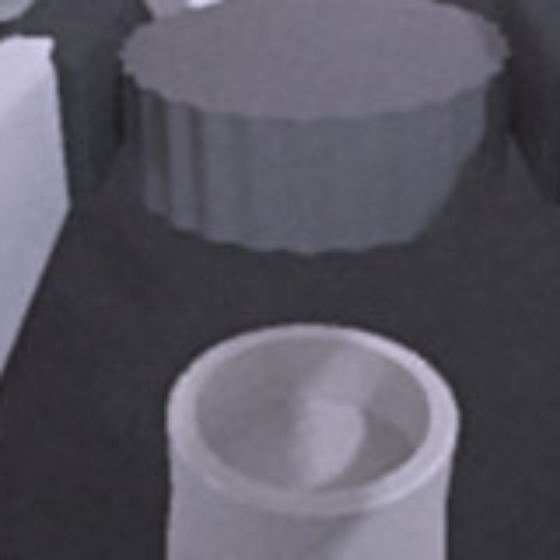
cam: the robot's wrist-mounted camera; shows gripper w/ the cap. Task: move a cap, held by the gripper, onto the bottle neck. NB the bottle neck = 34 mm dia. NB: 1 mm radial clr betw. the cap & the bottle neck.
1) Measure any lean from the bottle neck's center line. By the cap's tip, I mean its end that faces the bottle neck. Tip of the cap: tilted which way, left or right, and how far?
3° to the right
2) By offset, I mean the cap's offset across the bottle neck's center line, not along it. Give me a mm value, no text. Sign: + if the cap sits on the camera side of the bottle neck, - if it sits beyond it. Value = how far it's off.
-4.9
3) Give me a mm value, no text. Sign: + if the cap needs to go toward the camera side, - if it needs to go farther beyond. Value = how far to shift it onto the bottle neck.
4.9
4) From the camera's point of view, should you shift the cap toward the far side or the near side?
The near side
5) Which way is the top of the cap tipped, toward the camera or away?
away
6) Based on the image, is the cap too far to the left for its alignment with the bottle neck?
Yes
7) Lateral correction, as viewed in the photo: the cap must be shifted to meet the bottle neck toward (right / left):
Right
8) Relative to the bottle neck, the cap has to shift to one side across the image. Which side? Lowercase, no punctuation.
right
